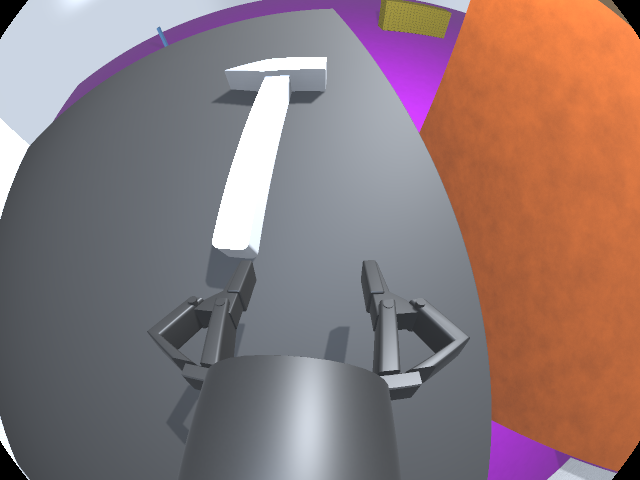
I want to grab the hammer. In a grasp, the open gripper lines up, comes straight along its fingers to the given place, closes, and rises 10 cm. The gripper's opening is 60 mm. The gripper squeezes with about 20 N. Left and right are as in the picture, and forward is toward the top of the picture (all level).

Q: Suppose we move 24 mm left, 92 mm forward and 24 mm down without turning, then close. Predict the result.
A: A finger hits the hammer on the way in.
